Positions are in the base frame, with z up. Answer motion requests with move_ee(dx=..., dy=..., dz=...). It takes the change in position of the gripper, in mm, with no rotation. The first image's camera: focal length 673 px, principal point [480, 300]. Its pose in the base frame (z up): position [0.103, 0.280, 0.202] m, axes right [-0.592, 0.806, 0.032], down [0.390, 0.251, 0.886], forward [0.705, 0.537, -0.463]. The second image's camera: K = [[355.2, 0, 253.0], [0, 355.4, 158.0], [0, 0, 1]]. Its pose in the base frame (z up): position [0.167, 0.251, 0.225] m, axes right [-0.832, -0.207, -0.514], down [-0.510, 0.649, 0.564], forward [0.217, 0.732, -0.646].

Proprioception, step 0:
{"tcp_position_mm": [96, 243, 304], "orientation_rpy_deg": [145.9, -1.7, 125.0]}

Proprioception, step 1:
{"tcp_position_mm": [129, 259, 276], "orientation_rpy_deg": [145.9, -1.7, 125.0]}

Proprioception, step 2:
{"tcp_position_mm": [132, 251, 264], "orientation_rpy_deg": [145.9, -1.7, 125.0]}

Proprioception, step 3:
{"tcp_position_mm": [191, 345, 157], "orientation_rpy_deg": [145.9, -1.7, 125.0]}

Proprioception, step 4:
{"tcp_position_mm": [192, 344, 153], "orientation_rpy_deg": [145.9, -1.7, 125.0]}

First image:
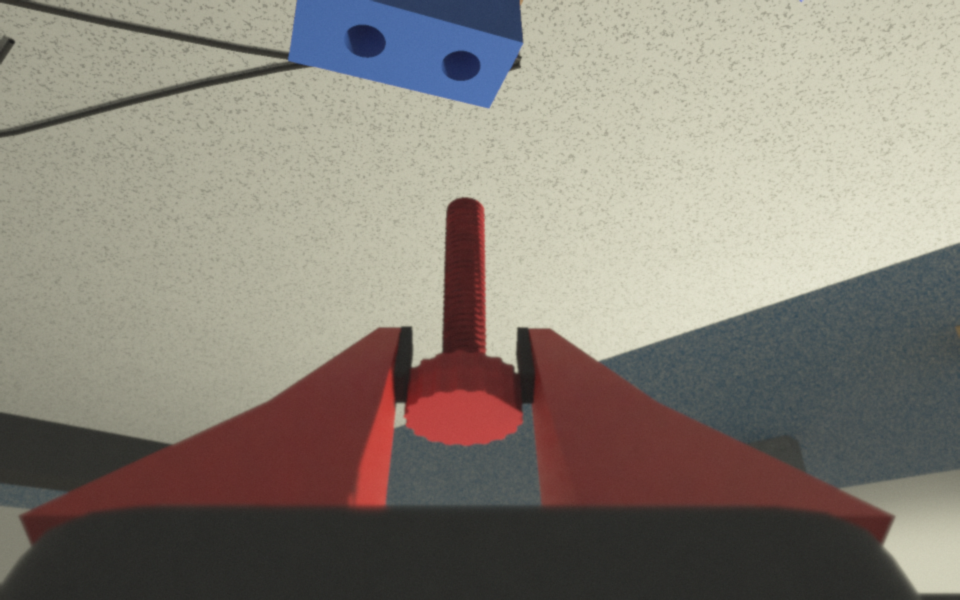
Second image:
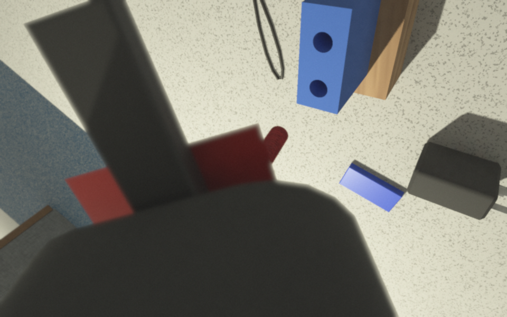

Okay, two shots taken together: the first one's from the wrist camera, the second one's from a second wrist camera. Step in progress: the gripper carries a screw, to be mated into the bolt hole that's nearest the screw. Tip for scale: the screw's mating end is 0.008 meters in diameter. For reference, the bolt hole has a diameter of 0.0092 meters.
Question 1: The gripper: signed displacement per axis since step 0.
[96, 101, -151]

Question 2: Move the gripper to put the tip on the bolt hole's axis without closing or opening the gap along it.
move_ee(dx=1, dy=0, dz=0)

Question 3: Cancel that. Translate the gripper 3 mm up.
move_ee(dx=0, dy=0, dz=3)
